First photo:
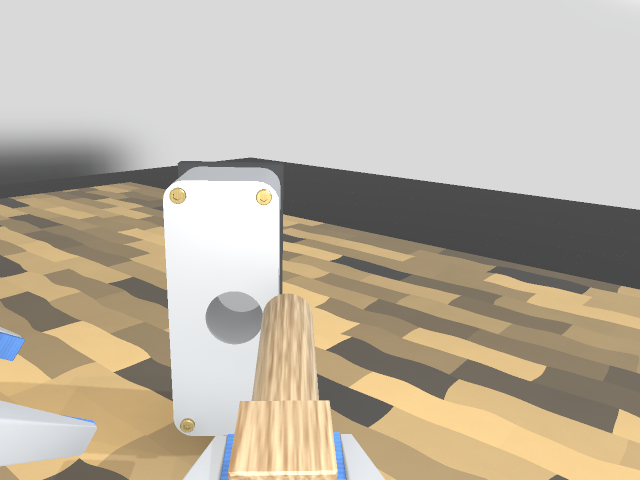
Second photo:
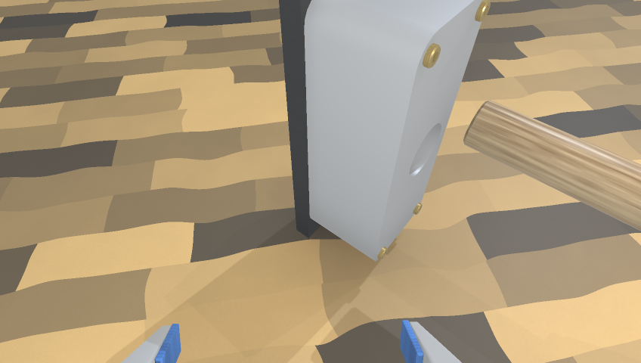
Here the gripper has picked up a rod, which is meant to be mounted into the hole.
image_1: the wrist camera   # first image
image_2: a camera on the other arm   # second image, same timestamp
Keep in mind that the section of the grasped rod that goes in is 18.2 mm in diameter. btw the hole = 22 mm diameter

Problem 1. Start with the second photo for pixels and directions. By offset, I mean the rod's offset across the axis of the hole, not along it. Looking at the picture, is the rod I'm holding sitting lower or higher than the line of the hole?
higher
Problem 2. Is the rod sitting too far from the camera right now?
Yes
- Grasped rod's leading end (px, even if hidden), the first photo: (287, 315)
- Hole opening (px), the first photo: (234, 318)
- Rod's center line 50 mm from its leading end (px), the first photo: (285, 390)
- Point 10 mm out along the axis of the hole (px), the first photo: (231, 329)
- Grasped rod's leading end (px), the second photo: (475, 121)
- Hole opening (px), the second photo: (425, 150)
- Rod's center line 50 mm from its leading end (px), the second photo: (621, 188)
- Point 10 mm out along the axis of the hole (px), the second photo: (450, 163)
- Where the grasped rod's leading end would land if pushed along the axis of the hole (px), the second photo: (453, 112)
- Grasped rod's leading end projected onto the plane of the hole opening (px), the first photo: (287, 306)
